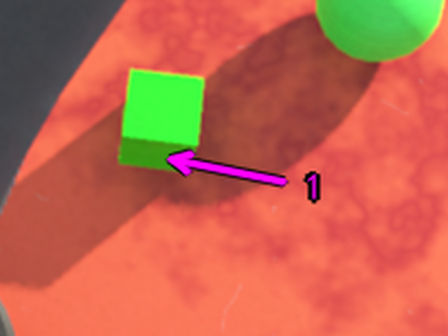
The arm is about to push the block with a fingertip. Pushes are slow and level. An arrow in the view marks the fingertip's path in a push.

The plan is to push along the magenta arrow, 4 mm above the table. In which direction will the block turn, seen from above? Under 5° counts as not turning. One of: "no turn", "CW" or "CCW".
CW

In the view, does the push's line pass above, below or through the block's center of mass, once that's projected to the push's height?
Below it

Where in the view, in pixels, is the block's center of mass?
(160, 121)
